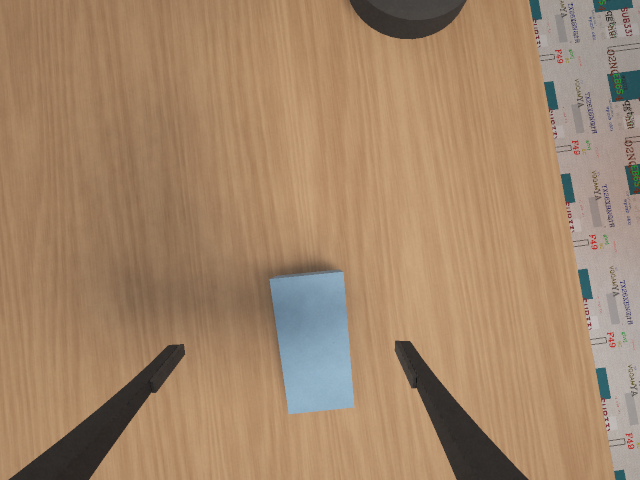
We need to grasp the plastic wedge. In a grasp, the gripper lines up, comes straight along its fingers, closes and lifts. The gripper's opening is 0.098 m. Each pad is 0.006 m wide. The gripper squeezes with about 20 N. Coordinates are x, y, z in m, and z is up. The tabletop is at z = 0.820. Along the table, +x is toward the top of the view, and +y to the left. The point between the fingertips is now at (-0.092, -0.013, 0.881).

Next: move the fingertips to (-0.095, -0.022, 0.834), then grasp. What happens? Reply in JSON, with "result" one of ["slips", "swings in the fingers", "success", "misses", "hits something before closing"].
{"result": "success"}
